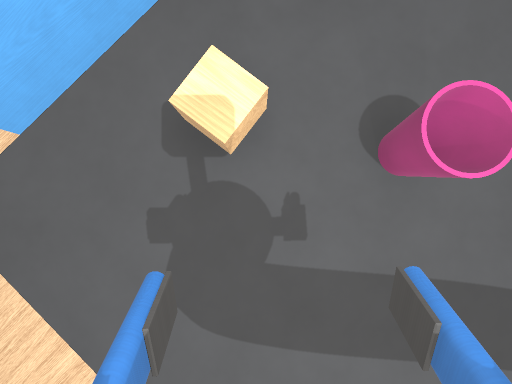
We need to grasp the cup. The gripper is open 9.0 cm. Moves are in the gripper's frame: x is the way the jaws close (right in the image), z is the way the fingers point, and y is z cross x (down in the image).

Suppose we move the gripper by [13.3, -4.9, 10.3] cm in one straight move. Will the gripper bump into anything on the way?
No.

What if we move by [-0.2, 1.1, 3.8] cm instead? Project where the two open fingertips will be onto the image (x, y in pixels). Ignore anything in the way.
[189, 259] and [355, 256]

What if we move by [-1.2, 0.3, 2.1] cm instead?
[161, 265] and [348, 261]

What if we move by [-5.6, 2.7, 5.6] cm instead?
[110, 265] and [257, 262]
